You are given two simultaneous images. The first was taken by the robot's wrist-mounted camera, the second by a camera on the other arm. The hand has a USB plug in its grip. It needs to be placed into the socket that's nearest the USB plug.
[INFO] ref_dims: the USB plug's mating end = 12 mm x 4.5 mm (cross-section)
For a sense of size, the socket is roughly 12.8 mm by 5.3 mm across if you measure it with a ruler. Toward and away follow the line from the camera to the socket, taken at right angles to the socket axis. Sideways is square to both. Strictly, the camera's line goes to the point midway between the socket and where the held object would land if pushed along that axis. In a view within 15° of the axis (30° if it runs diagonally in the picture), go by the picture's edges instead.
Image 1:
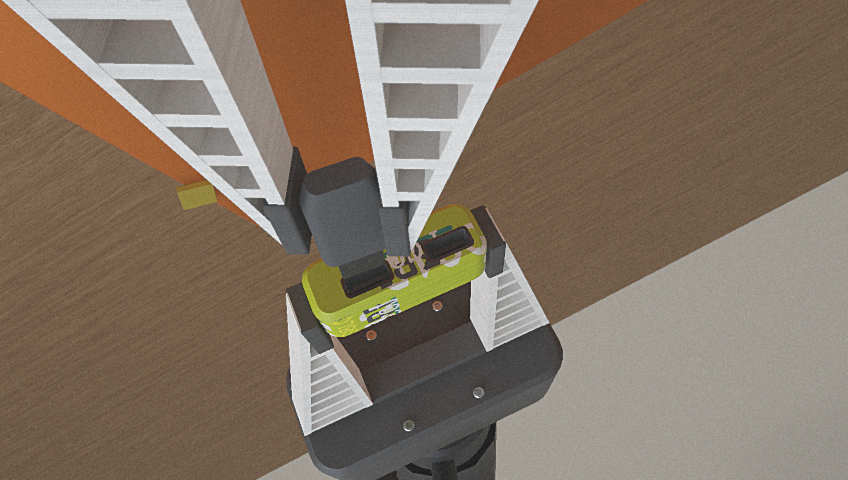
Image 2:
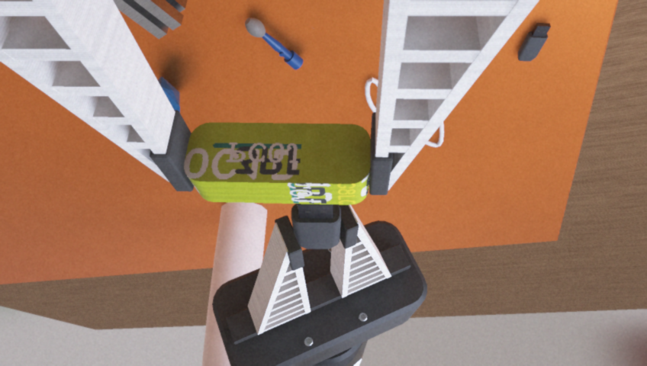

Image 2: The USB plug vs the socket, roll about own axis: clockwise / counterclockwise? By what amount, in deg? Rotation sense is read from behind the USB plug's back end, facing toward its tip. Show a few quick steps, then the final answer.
Across its tip, its midline runs from (297, 198) to (333, 198)
Matched to the socket, that would run from (297, 198) to (333, 199)
So it's rolled about 2° clockwise
Answer: Clockwise, 2 degrees

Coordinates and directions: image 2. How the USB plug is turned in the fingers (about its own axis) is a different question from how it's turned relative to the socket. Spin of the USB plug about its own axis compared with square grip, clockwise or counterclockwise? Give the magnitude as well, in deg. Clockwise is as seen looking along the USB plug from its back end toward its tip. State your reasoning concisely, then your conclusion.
Across its tip, its midline runs from (297, 198) to (333, 198)
Square in the fingers, that would run from (298, 205) to (331, 192)
So it's rolled about 24° counterclockwise
Answer: Counterclockwise, 24 degrees

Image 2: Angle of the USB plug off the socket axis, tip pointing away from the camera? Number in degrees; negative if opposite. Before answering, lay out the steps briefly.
Tip at (315, 198)
30 mm back along its center line: (317, 230)
If it were straight, that would be at (320, 230)
The difference has a component of 0.9 px away from the camera
At about 2.4 px/mm, that's 0.9 / 2.4 = 0.4 mm
Its back end leans asin(0.4 / 30) = 1° that way, so its tip points toward the camera
Answer: -1

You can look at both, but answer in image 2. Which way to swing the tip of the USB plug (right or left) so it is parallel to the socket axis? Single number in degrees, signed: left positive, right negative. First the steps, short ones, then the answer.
Tip at (315, 198)
30 mm back along its center line: (317, 230)
If it were straight, that would be at (320, 230)
The difference has a component of 3.5 px left
At about 2.56 px/mm, that's 3.5 / 2.56 = 1.4 mm
Its back end leans asin(1.4 / 30) = 3° that way, so its tip points right
Answer: 3

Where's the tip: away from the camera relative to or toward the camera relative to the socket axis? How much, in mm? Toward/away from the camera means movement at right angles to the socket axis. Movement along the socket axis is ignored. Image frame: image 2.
Toward, 0.1 mm
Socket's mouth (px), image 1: (367, 278)
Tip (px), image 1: (361, 264)
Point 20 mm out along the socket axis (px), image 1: (355, 249)
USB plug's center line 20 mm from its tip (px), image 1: (352, 229)
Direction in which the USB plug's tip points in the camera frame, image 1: [0.01, 0.45, 0.89]
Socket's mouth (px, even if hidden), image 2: (313, 185)
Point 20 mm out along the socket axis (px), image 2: (317, 210)
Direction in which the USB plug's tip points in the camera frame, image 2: [0.01, -0.45, -0.89]
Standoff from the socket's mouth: 10.1 mm
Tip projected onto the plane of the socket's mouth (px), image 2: (312, 185)
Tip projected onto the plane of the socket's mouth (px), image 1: (367, 278)

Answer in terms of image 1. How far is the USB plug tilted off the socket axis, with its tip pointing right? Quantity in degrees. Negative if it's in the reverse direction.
-3

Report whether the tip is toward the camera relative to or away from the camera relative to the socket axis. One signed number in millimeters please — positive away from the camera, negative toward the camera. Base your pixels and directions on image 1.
-0.1
